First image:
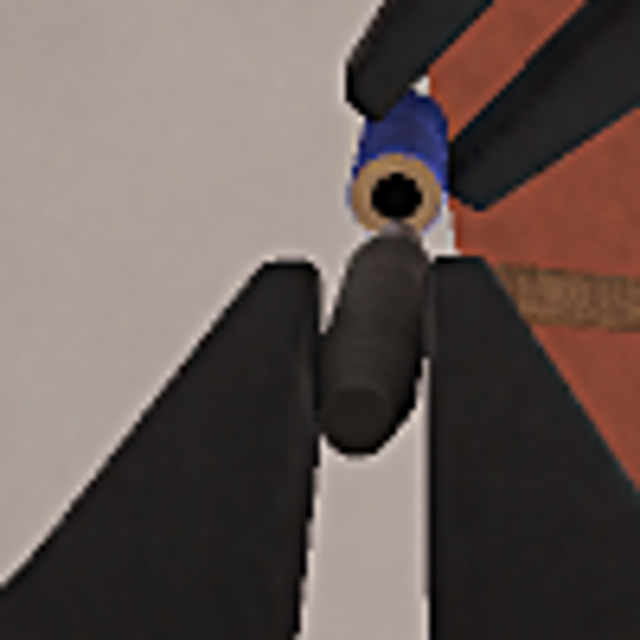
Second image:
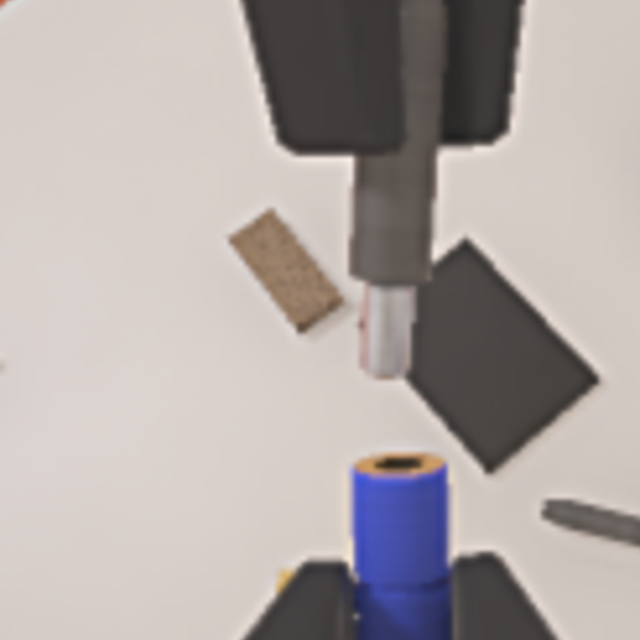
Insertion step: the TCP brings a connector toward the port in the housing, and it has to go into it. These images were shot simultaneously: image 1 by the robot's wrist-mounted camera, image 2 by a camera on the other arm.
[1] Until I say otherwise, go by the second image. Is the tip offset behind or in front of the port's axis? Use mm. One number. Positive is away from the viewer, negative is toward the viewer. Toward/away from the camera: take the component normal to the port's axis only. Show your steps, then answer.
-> The second image: tip at (384,375), port at (399,464)
The first image: tip at (397,244), port at (396,197)
Let g be the gap along the axis, d the offset away from the second image's camera, and s the offset to the right in the second image
s ≈ -1.4 mm
In the second image it looks 9.8 mm out along the axis: 0.97 g + 0.26 d = 9.8
In the first image it looks 4.8 mm out along the axis: 0.37 g + 0.77 d - 0.51 s = 4.8
Solving: g = 10.0 mm, d = 0.5 mm
Final answer: +0.5
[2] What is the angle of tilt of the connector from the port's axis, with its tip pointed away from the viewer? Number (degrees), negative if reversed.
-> +4
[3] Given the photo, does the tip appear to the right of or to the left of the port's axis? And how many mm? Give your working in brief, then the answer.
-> Tip at (384,375), port at (399,464)
Gap along the axis ≈ 10.0 mm
Pushed straight in, it lands at (386,463)
Its miss has a component of 12.6 px to the left
Scale that way ≈ 9.08 px/mm
Offset = 12.6 / 9.08 = 1.4 mm
Final answer: Left, 1.4 mm
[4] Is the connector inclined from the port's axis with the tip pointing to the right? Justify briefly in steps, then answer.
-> Tip at (384,375)
30 mm back along its center line: (399,100)
If it were straight, that would be at (376,99)
The difference has a component of 23.1 px to the right
At about 9.44 px/mm, that's 23.1 / 9.44 = 2.4 mm
Its back end leans asin(2.4 / 30) = 5° that way, so its tip points to the left
Final answer: No
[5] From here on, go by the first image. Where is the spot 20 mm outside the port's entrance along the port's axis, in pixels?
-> (386,271)
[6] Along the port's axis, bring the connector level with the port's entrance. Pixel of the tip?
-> (402,208)
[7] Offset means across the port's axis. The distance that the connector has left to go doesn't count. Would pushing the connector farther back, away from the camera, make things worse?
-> Yes
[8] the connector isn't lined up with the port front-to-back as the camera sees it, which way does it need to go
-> forward, toward the camera
